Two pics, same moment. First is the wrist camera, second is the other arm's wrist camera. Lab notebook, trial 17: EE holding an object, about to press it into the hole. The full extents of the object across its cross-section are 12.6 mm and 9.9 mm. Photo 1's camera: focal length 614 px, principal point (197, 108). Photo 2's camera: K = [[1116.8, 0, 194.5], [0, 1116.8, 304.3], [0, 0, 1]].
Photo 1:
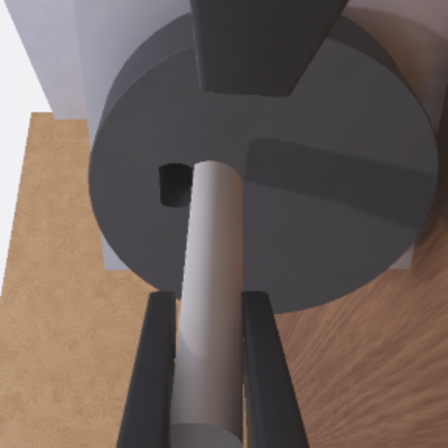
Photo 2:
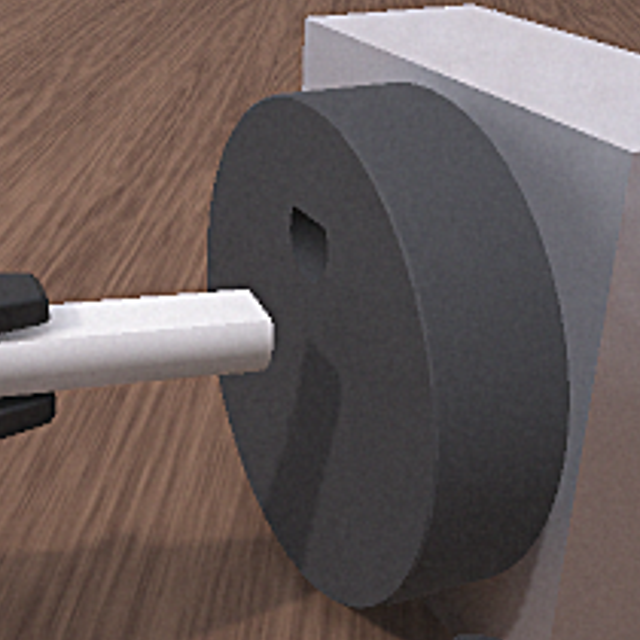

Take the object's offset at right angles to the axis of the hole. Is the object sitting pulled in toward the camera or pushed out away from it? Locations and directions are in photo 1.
Pulled in toward the camera, 9.2 mm.
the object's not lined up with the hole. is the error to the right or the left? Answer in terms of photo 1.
to the right
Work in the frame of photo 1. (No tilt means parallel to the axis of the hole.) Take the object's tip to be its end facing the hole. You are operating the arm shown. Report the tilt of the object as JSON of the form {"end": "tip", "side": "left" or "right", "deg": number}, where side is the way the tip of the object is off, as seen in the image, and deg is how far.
{"end": "tip", "side": "right", "deg": 2}
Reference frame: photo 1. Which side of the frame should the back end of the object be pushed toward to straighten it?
Right
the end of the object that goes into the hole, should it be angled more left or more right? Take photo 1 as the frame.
left
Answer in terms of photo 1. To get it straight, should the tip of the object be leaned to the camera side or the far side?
Lean it 4° to the far side.
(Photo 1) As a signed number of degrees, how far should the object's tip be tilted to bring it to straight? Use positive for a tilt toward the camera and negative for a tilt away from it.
-4°
